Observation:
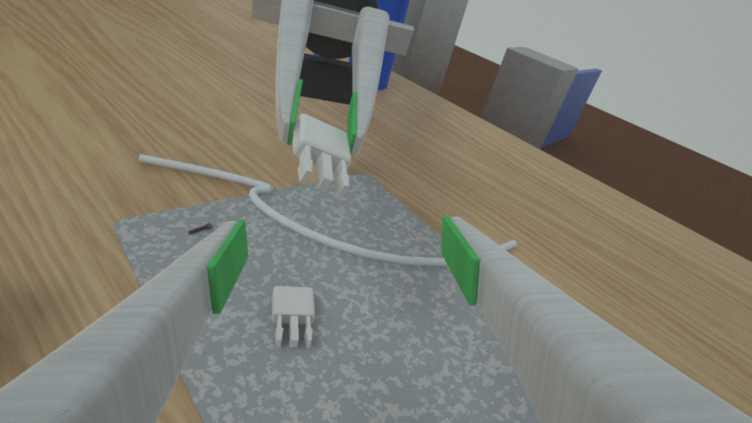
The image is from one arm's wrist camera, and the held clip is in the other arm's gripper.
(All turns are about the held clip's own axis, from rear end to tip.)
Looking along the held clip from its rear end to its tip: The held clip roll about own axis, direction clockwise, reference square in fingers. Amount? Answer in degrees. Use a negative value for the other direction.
-17

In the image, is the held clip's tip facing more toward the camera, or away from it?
Toward

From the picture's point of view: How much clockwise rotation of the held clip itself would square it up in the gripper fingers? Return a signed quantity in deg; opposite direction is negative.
-17

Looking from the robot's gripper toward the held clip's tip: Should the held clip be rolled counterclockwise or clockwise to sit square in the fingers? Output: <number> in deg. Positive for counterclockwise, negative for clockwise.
-17
